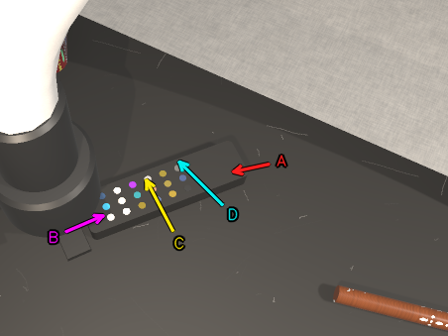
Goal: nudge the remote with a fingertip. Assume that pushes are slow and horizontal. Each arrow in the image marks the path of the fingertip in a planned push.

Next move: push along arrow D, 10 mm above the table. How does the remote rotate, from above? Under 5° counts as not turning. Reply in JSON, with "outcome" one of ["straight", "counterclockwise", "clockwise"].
{"outcome": "counterclockwise"}
